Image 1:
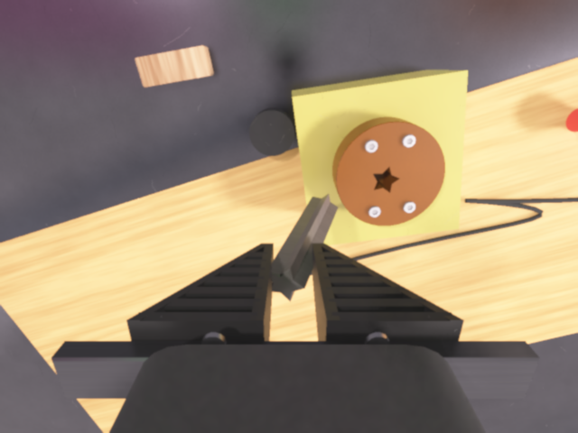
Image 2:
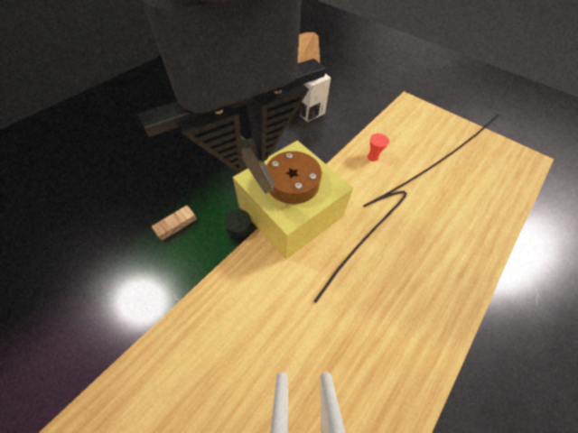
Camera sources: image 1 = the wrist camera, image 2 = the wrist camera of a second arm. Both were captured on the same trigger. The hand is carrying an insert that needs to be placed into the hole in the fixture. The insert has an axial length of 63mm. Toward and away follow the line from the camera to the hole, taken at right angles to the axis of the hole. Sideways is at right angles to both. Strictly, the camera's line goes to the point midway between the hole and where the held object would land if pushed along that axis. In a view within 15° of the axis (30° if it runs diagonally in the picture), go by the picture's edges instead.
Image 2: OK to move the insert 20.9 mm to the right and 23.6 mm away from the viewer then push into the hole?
No. Swing the insert's rear end 13° to the right and 12° away from the viewer, pivoting on its tip. Roll it 8° anticlockwise, as seen from its rear end. Then make that move, and guide it straight in.
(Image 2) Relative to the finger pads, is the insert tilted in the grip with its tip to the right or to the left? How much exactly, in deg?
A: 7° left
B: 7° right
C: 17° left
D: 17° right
D
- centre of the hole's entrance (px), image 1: (385, 180)
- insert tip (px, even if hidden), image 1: (323, 205)
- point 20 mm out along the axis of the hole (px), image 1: (397, 194)
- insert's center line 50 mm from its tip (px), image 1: (294, 262)
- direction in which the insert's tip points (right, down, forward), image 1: [0.29, -0.43, 0.85]
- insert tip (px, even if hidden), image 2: (268, 187)
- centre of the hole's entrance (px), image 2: (292, 173)
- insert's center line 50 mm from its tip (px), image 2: (249, 155)
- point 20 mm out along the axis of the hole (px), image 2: (293, 157)
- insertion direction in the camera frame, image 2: [-0.03, 0.54, 0.84]
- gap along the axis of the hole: 8.2 mm
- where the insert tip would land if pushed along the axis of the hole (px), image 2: (268, 193)
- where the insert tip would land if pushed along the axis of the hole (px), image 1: (322, 199)
